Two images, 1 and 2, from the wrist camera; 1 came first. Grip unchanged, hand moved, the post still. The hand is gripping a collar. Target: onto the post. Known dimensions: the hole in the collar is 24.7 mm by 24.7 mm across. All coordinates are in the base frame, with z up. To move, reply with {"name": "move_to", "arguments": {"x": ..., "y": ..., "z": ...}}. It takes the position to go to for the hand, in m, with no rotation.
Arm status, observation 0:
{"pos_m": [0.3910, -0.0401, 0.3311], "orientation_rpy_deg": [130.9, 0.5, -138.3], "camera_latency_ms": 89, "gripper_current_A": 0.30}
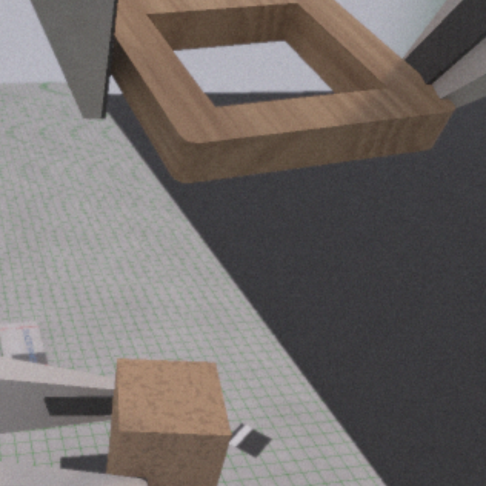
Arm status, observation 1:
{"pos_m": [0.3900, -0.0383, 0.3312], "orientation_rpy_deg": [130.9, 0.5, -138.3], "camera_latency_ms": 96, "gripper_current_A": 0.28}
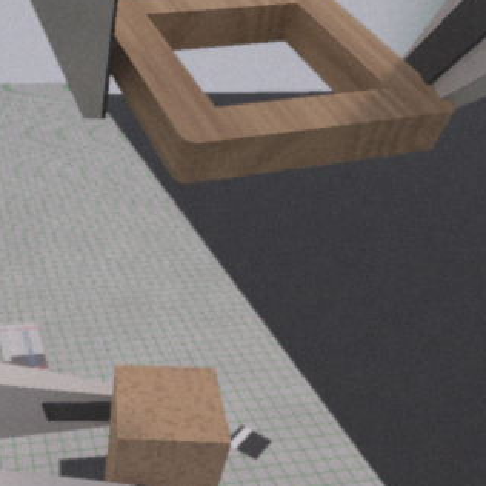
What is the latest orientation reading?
[130.9, 0.5, -138.3]

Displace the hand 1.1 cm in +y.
{"name": "move_to", "arguments": {"x": 0.3900, "y": -0.0273, "z": 0.3312}}

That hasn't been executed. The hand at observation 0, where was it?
[0.3910, -0.0401, 0.3311]
